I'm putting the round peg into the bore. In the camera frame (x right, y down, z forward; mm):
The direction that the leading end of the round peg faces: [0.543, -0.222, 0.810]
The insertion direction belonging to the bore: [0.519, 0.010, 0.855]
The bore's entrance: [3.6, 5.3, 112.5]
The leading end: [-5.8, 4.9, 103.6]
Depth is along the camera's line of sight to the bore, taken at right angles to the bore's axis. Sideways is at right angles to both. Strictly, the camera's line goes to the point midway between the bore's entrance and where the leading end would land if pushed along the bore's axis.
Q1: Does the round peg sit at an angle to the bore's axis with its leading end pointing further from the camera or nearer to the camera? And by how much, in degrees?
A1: Nearer, 4°
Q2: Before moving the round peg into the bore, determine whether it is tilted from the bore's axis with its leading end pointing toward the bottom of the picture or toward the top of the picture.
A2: Up
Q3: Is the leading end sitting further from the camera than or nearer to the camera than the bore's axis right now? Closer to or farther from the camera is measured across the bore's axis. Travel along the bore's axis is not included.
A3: Further
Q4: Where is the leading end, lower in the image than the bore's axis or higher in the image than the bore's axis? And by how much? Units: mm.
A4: Higher, 0.5 mm
